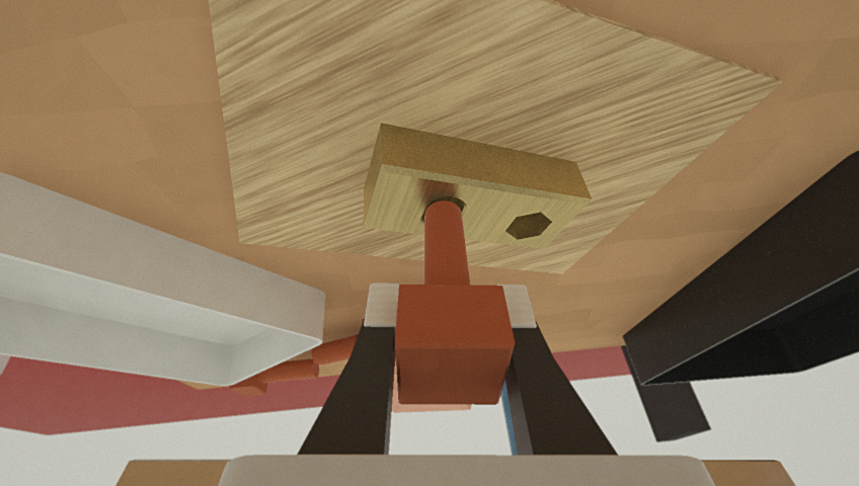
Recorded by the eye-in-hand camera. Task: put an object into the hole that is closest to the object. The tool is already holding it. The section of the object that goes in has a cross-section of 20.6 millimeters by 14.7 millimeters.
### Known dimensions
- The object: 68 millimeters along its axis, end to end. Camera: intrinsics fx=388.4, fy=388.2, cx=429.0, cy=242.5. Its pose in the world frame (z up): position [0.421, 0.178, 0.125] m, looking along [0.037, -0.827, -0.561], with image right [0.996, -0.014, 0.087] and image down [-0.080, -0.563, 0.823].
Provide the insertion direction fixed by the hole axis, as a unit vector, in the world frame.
[0.00, 0.00, -1.00]
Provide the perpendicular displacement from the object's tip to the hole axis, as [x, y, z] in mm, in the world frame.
[0.7, -1.6, 0.0]
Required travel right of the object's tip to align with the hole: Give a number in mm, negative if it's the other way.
0.5
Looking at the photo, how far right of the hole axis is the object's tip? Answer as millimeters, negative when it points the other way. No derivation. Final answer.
-0.5
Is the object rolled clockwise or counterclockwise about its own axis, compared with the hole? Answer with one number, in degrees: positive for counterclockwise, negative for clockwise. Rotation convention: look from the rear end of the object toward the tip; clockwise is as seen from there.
15.9
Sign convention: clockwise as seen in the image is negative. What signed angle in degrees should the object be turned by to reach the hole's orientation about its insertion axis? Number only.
-15.9
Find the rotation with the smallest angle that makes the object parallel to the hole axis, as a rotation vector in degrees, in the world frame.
[16, 4, 0]
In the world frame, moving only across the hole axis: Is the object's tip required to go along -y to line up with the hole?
Yes
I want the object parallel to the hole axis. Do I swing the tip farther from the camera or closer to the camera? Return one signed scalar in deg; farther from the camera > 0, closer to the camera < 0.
-16.2
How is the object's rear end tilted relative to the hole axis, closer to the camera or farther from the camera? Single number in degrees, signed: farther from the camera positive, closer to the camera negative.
-16.2
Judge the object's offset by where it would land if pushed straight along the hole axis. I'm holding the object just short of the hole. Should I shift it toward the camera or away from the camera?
I should shift it away from the camera.
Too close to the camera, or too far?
Too close.
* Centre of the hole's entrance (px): (443, 215)
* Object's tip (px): (442, 222)
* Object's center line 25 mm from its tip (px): (445, 265)
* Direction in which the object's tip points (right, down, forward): [-0.01, -0.64, 0.77]
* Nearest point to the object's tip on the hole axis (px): (444, 224)
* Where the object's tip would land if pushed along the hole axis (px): (441, 212)
